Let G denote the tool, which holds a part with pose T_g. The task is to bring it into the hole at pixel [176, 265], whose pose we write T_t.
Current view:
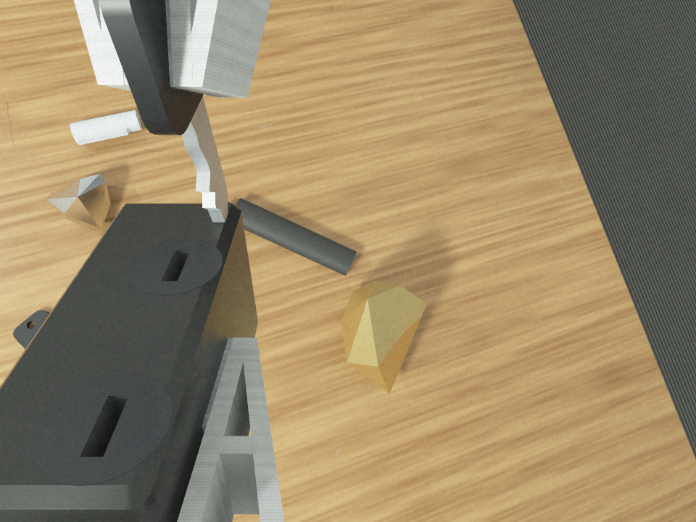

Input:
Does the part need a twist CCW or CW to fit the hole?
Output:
It needs a 4° twist CCW.
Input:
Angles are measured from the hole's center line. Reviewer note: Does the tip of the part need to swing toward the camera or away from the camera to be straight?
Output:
The tip needs to swing 10° toward the camera.
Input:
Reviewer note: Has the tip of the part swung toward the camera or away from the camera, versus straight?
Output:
The tip has swung 10° away from the camera.
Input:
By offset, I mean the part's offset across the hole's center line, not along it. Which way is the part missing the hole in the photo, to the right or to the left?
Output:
It's missing it to the right.
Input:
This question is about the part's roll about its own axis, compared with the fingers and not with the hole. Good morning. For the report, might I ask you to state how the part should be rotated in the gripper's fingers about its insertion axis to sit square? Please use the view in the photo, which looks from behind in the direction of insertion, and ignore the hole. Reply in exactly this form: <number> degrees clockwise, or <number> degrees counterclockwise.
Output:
10 degrees clockwise
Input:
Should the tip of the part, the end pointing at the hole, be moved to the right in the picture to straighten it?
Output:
No
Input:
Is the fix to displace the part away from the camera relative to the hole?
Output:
No
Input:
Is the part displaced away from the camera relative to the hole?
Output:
Yes
